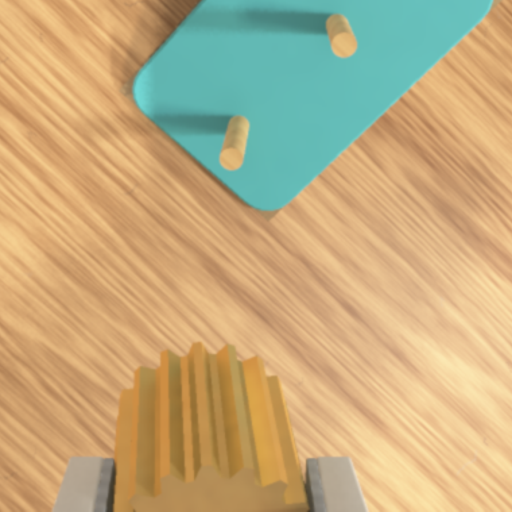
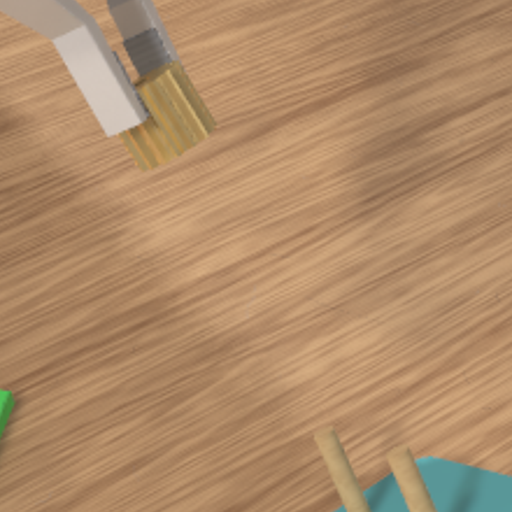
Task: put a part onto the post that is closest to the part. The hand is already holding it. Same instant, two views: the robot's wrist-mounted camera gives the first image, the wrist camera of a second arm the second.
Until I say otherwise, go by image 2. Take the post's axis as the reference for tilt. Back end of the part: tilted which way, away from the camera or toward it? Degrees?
Toward the camera, 8°

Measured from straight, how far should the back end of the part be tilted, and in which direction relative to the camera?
8°, away from the camera

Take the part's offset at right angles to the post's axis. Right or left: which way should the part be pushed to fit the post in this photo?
It should be pushed to the right.

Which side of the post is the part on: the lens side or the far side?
the lens side

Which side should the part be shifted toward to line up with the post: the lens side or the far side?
the far side

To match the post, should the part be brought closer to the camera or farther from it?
Farther

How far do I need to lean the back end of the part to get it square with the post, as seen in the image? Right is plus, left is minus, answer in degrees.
8°

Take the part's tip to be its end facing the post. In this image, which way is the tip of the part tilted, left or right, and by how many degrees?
Right, 8 degrees
